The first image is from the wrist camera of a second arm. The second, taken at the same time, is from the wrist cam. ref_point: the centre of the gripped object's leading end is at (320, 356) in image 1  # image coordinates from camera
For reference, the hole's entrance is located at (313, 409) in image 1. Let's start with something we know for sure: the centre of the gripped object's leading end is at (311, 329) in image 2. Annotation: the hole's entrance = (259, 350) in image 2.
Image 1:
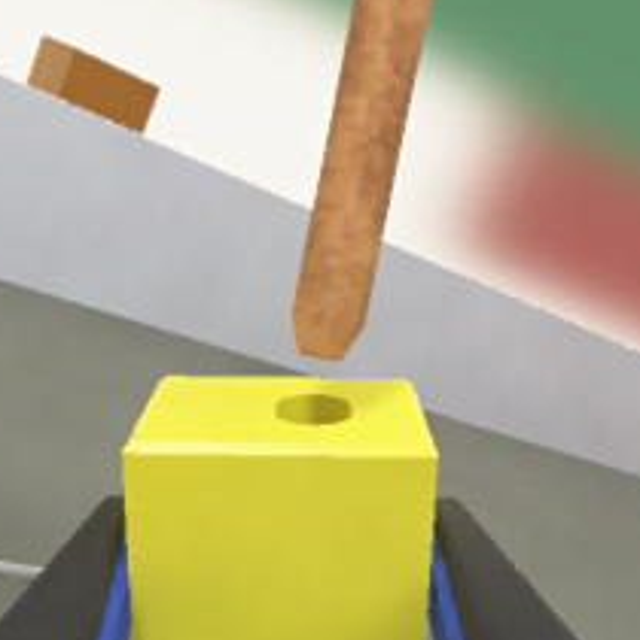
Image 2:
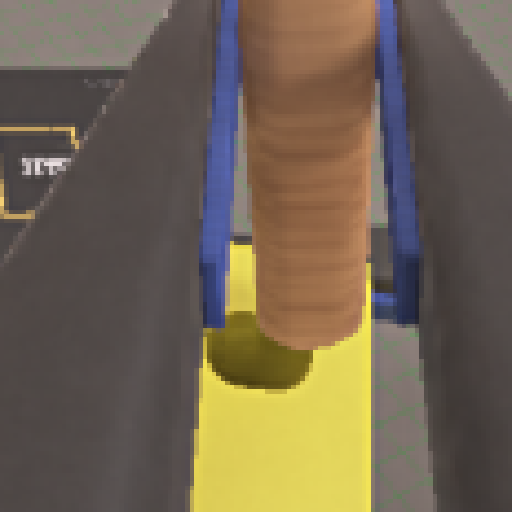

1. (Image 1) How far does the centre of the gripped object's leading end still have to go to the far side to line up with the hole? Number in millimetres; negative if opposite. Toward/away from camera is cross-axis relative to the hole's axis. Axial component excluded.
3.8
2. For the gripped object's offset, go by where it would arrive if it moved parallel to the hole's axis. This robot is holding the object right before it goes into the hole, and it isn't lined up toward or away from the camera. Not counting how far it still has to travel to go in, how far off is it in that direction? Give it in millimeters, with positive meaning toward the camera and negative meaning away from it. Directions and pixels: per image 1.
+3.8 mm
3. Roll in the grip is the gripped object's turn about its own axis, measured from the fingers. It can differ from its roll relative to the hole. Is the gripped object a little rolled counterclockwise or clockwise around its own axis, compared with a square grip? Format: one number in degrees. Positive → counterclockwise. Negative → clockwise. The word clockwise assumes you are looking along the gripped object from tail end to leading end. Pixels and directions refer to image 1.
3
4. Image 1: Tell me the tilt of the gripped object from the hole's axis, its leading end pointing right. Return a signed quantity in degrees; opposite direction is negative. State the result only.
-10
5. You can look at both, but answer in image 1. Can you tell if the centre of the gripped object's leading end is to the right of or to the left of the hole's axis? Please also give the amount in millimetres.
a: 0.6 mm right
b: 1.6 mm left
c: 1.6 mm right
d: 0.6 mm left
a
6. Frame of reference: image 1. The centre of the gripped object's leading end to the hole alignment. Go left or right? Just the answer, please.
Left
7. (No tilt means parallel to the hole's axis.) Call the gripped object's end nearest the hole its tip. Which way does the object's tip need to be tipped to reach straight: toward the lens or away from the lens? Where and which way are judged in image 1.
Away from the lens, by 18°.
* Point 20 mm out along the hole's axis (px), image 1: (316, 232)
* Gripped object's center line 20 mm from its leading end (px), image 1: (356, 174)
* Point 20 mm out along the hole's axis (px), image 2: (311, 291)
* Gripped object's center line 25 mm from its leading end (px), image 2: (309, 200)
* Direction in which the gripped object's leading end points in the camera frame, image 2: [0.02, 0.68, 0.73]
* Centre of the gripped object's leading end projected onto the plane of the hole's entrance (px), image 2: (292, 349)
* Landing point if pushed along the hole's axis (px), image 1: (318, 419)
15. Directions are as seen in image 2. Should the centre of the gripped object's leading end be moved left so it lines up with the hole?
Yes
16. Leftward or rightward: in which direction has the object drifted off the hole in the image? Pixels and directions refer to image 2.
Rightward
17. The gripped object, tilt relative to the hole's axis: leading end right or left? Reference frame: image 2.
Right
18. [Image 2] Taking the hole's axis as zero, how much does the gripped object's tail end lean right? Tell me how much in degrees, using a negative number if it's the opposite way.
-17
